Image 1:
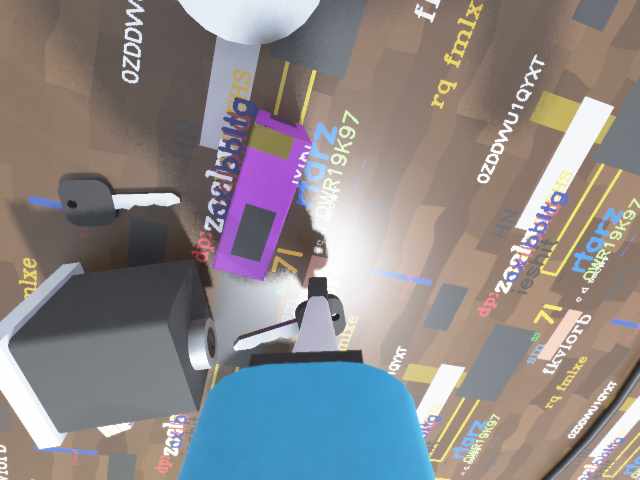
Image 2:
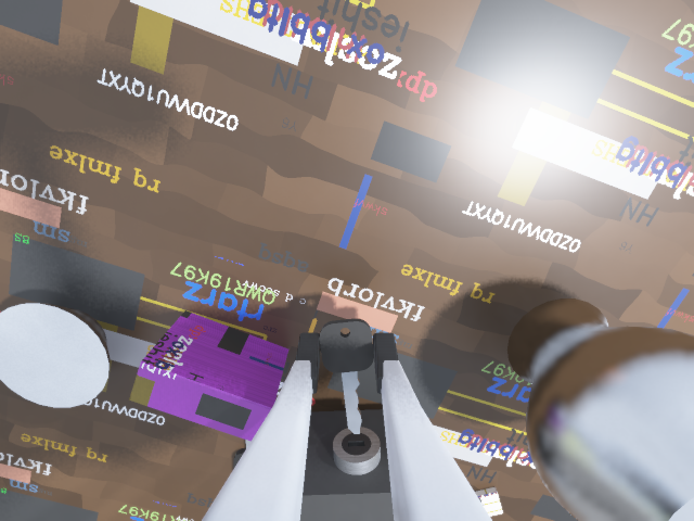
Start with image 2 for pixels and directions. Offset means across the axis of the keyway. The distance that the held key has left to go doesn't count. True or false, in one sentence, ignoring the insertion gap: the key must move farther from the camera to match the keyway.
True, it must move farther from the camera.

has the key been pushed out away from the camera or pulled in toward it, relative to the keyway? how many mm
pulled in toward the camera, 4.1 mm

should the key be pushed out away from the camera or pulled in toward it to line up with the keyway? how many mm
pushed out away from the camera, 4.1 mm

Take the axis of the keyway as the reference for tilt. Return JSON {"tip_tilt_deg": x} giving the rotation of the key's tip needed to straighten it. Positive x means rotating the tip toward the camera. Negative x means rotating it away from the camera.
{"tip_tilt_deg": -9.8}

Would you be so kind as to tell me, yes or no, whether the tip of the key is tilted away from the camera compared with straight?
No

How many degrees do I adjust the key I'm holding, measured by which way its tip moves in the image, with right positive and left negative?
-3.8°
